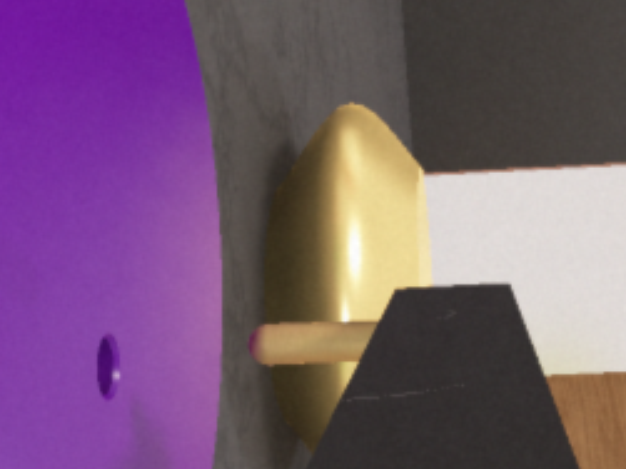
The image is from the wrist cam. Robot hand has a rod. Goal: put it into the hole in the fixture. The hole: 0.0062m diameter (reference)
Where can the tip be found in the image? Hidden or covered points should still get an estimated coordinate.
x=248, y=345
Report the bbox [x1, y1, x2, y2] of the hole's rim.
[98, 337, 118, 395]
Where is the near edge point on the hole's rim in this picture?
x=98, y=367
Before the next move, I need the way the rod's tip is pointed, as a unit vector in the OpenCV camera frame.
[-1.00, 0.03, -0.05]
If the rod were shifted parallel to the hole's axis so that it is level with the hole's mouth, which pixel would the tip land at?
x=117, y=351
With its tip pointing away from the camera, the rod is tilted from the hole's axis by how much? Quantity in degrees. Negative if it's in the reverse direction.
-4
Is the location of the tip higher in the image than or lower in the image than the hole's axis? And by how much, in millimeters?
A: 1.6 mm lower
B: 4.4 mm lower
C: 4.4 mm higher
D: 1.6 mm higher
D
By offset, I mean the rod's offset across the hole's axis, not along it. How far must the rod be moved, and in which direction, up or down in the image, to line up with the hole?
1.6 mm down
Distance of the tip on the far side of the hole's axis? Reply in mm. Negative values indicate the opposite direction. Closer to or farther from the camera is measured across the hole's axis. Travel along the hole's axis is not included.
2.7
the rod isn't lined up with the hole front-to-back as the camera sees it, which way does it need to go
forward, toward the camera
